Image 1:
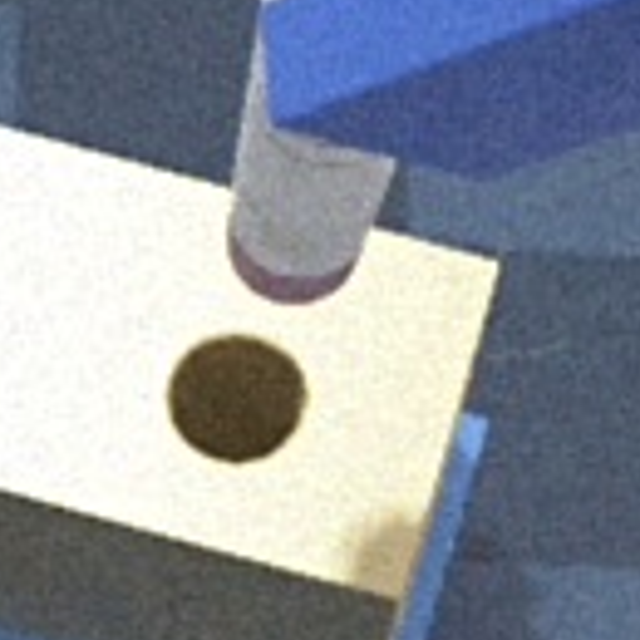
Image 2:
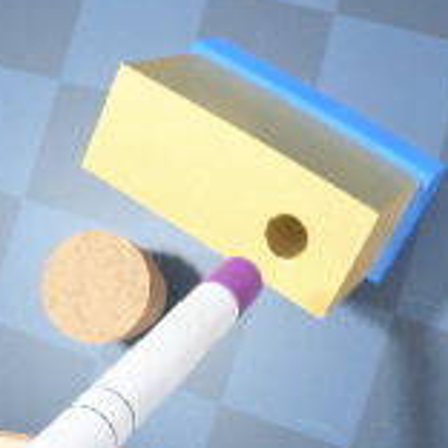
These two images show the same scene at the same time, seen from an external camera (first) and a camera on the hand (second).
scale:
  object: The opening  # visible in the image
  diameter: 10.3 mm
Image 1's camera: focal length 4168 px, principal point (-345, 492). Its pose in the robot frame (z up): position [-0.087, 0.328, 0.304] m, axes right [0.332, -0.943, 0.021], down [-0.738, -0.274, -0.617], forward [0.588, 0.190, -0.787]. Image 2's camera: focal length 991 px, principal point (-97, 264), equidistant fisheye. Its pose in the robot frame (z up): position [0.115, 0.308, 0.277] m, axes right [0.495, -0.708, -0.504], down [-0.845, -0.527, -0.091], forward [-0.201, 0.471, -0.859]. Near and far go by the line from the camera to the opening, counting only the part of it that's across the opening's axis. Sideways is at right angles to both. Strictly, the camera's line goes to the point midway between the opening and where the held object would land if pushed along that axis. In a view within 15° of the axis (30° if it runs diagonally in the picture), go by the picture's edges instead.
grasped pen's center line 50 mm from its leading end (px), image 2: (111, 410)
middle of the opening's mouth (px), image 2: (285, 237)
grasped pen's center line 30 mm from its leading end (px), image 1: (315, 156)
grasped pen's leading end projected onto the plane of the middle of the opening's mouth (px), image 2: (298, 239)
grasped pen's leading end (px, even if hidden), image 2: (242, 277)
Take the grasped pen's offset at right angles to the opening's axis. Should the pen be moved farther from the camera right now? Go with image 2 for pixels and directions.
Yes
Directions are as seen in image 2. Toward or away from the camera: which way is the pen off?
Toward the camera
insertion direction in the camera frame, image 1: [0.11, 0.29, 0.95]
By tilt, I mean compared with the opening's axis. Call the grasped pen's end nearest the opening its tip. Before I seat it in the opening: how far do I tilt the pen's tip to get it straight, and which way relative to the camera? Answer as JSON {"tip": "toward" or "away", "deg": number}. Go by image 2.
{"tip": "away", "deg": 7}
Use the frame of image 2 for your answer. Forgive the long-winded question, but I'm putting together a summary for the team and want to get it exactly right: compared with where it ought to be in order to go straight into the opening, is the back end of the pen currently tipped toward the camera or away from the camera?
Away
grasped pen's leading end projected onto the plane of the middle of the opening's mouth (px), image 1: (276, 391)
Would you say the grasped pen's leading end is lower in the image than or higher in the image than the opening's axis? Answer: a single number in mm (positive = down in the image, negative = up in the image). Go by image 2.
+1.9
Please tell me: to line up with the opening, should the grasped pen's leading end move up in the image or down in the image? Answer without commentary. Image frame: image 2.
up
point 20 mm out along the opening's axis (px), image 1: (243, 311)
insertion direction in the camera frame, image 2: [0.66, -0.24, 0.72]
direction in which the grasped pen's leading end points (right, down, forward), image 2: [0.65, -0.40, 0.65]
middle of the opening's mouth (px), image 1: (236, 397)
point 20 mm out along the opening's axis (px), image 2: (252, 258)
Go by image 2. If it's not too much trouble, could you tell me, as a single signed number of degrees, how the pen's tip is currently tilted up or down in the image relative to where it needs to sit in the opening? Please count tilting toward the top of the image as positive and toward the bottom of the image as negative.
+7°
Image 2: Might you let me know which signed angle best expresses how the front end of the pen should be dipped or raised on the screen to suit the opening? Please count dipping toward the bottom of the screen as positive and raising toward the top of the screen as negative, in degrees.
+7°
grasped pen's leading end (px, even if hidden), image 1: (293, 242)
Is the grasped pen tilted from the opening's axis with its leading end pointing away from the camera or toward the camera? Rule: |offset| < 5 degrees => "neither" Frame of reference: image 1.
away
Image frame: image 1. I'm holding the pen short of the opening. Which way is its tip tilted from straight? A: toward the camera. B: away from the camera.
B
